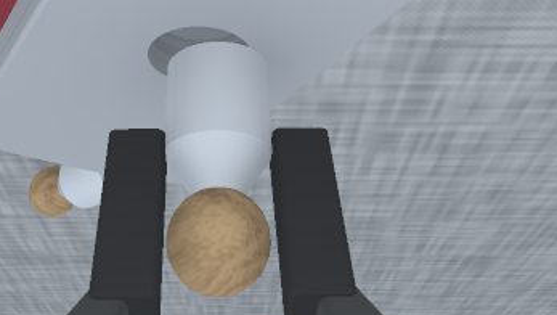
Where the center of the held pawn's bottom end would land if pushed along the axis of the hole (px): (218, 65)
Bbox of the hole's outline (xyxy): [147, 26, 251, 83]
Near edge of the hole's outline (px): (199, 26)
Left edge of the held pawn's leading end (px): (170, 66)
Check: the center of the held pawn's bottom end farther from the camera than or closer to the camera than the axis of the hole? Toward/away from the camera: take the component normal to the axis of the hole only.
Farther
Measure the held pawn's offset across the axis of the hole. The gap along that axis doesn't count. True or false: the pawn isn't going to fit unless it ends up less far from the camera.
True
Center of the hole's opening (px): (199, 56)
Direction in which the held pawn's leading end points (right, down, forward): [0.00, -0.80, 0.60]
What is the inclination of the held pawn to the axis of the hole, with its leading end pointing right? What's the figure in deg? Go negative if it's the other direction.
-1
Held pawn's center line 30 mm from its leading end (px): (218, 249)
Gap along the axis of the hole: 0.2 mm
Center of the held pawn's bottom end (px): (218, 67)
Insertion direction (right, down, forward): [0.01, -0.80, 0.60]
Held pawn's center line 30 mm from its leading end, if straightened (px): (215, 249)
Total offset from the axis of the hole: 4.1 mm
